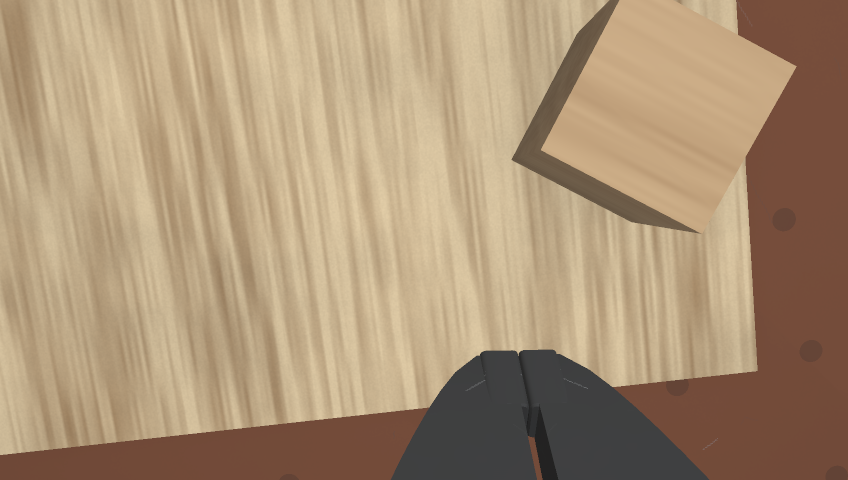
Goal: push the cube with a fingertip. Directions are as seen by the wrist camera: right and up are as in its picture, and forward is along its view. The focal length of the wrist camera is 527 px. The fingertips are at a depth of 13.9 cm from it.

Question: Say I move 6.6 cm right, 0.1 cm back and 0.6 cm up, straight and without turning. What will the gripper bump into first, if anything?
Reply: Nothing
